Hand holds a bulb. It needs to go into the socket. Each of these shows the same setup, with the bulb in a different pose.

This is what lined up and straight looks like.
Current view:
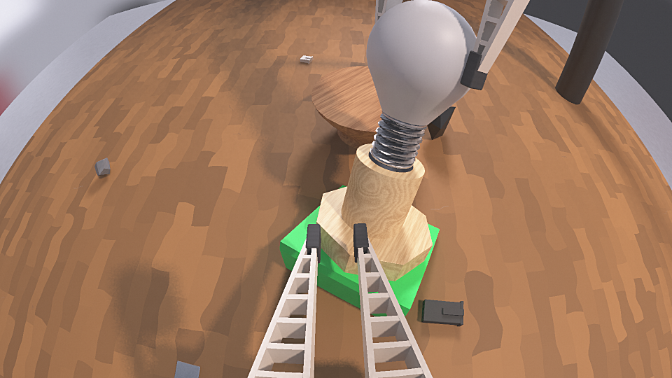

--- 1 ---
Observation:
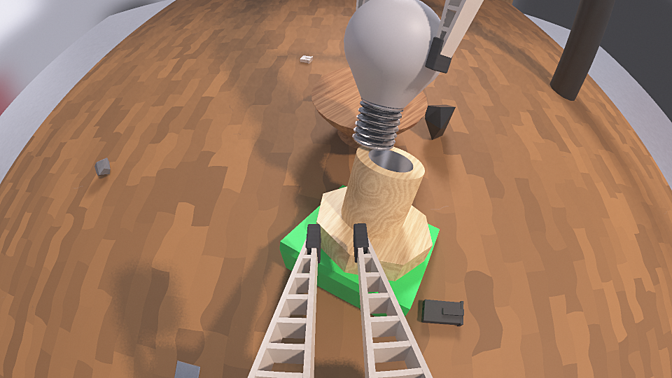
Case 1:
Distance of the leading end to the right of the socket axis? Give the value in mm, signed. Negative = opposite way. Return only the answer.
-13

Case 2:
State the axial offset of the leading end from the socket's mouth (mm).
2 mm

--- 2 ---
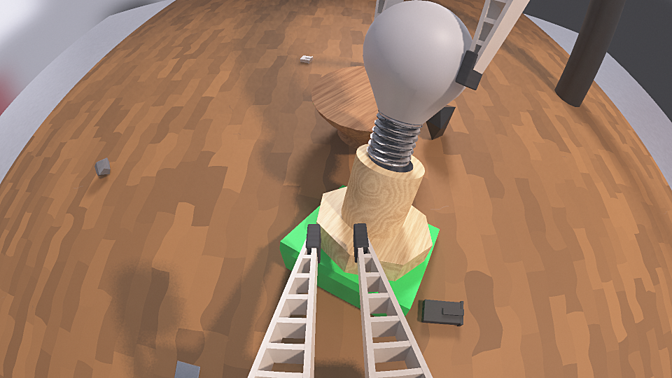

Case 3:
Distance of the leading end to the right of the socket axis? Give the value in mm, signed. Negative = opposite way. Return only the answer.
-2

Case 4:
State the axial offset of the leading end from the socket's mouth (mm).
1 mm

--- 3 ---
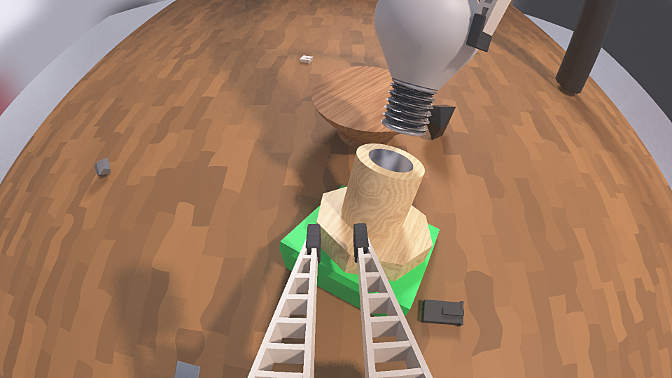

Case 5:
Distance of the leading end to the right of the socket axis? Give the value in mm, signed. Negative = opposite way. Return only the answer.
1

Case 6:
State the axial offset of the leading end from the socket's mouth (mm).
19 mm
